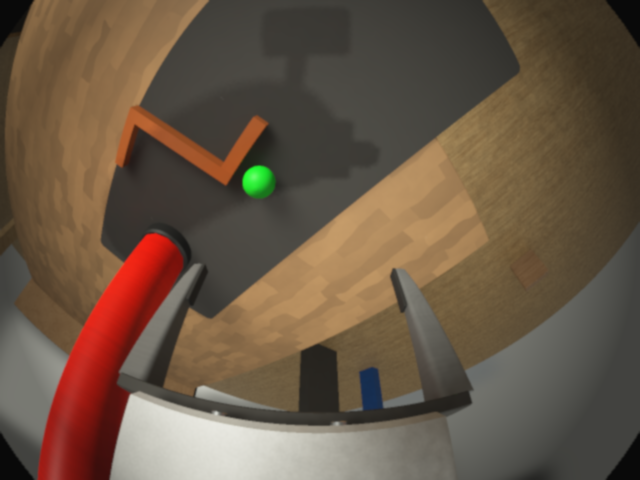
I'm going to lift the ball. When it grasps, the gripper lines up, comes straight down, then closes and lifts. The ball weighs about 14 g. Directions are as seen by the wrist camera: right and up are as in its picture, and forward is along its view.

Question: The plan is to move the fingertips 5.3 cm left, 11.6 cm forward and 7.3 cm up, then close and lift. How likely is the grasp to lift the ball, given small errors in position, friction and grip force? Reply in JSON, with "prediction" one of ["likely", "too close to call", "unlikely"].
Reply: {"prediction": "likely"}
